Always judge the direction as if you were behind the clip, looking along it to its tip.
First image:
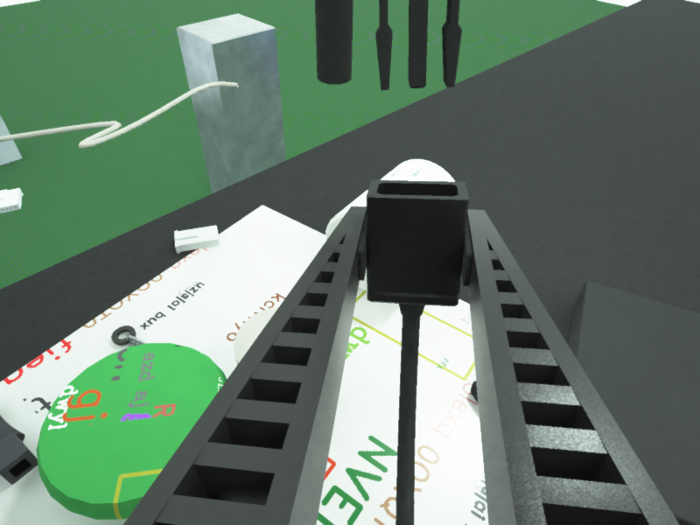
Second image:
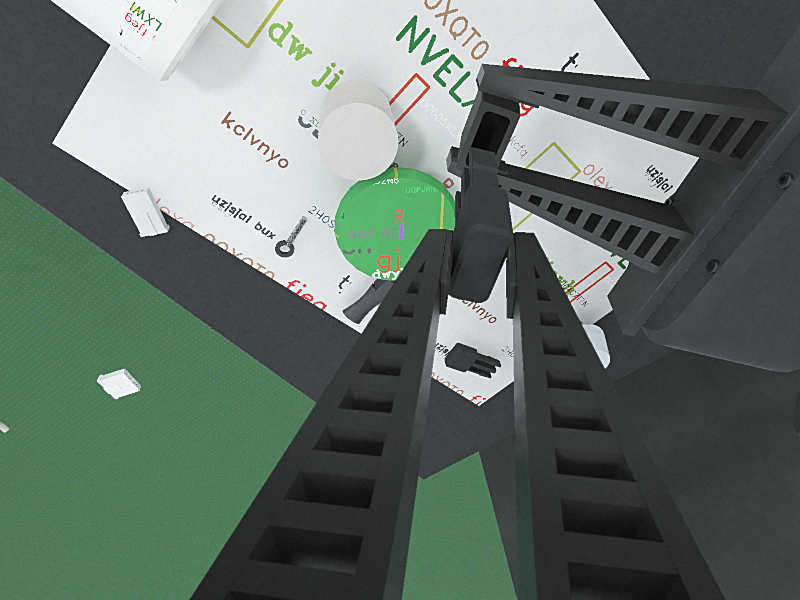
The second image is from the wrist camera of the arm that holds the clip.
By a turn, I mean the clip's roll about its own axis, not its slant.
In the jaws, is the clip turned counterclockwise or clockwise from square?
Clockwise

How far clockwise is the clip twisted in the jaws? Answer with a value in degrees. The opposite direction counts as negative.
15
